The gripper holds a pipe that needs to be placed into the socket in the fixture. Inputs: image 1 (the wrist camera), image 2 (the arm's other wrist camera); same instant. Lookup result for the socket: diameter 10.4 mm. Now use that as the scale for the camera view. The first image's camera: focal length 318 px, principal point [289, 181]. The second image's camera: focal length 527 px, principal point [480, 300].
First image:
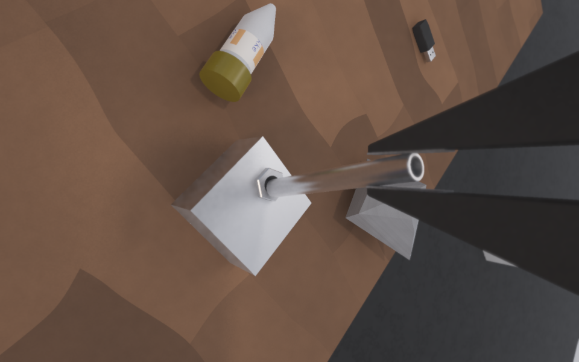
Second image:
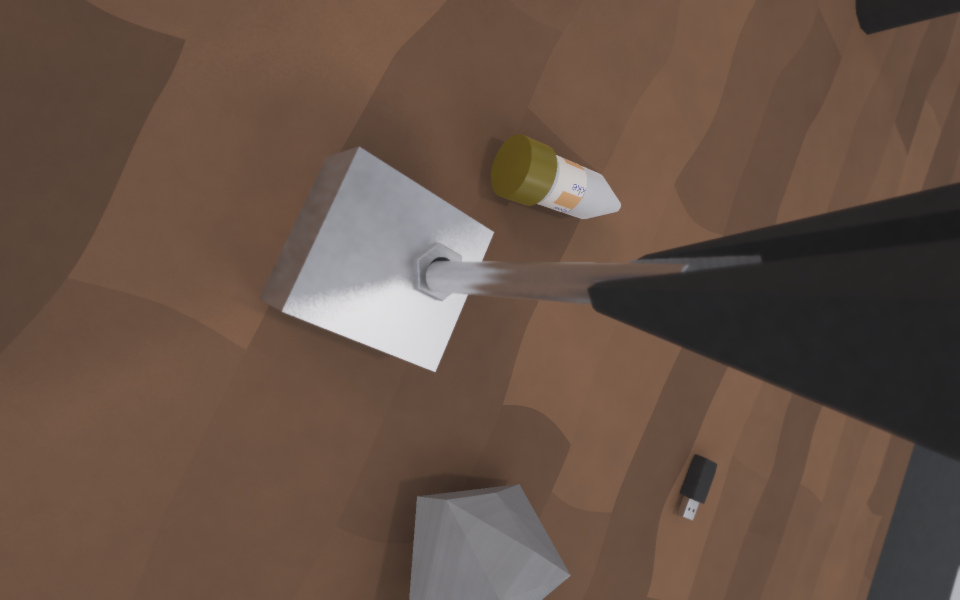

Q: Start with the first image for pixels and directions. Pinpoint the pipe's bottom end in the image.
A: [274, 188]
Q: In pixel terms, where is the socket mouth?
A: [272, 184]
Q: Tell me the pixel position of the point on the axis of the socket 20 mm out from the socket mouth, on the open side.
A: [294, 186]
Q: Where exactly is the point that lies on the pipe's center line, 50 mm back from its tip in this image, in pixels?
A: [339, 178]
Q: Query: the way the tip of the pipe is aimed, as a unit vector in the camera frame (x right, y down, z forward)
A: [-0.61, 0.11, 0.79]
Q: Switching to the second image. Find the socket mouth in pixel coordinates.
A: [441, 272]
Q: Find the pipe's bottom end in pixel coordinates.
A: [438, 276]
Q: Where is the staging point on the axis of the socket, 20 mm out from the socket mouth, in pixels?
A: [474, 277]
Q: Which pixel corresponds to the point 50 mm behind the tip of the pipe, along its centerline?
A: [556, 282]
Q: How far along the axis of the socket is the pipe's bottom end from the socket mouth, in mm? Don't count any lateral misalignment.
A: 0.9 mm
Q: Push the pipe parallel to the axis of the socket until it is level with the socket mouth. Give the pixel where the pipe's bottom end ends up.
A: [437, 276]
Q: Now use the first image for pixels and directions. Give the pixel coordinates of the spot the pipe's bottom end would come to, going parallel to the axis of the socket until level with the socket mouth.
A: [273, 188]
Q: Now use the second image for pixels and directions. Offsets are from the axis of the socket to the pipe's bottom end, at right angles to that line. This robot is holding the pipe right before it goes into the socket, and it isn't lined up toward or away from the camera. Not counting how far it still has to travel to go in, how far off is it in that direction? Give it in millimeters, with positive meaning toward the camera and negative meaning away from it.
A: +1.3 mm
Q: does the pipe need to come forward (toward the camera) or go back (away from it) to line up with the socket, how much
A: back, 1.3 mm
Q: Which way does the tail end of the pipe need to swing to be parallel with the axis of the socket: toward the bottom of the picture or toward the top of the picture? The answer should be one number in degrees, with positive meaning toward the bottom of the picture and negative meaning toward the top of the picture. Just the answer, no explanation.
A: 4
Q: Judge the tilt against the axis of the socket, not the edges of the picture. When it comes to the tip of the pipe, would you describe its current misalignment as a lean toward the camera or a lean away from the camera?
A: Toward
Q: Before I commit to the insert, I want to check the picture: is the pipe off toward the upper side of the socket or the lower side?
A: It's off toward the lower side in the picture.
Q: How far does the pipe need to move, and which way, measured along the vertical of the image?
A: 1.5 mm toward the top
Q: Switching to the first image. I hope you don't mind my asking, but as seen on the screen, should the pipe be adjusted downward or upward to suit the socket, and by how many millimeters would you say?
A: Upward, 1.8 mm
